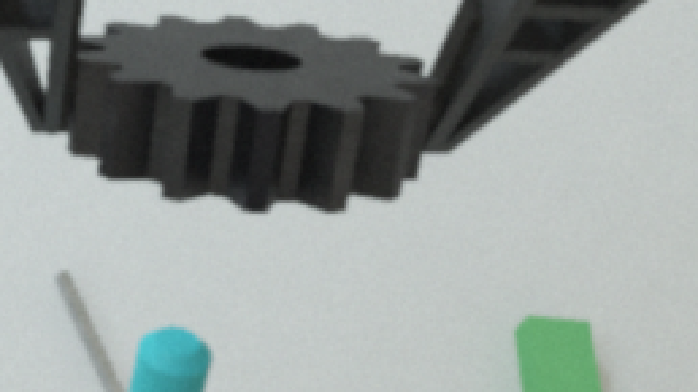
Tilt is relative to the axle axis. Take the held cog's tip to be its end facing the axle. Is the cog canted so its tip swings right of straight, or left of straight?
Right
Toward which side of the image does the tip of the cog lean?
Right
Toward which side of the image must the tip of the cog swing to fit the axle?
Left
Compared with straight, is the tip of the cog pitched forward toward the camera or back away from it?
The tip is pitched forward toward the camera.
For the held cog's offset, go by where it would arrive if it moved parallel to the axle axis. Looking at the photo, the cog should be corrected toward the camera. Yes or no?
Yes
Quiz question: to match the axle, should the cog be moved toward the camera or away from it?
Toward it
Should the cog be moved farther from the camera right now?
No
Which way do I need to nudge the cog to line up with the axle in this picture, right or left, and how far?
Left, 1.6 mm
